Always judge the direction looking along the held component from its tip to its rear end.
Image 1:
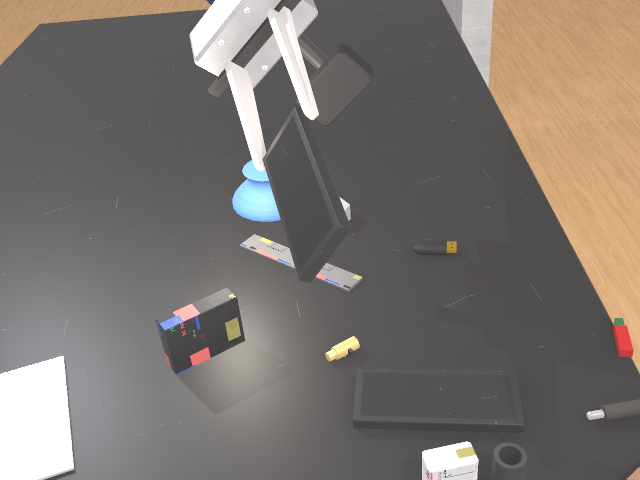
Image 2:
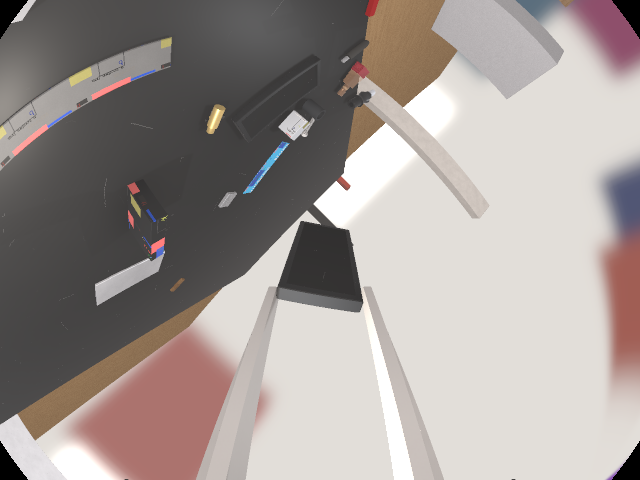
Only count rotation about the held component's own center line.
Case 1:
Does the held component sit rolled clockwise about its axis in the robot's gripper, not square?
No
